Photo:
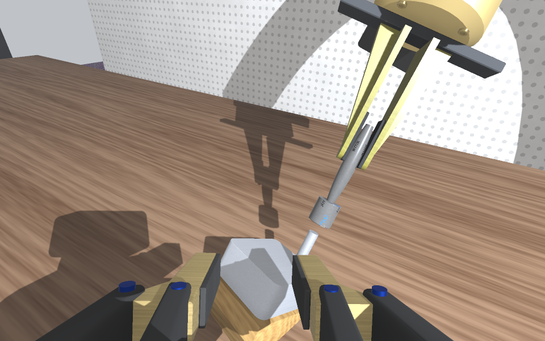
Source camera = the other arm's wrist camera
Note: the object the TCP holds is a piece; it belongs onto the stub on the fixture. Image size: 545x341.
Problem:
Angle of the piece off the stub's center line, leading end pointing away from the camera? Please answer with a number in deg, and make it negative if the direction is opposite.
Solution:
0
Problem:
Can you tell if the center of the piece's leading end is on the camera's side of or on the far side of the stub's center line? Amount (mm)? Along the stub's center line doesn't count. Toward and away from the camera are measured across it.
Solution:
Unclear from this view: probably between 7.0 mm to the camera's side and 5.0 mm to the far side. I'd look again from closer, or from another side.
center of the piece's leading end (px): [319, 222]
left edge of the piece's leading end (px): [308, 216]
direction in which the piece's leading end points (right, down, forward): [-0.44, 0.89, 0.11]
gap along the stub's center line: 7.0 mm
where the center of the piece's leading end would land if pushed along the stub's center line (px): [313, 232]
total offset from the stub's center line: 0.0 mm
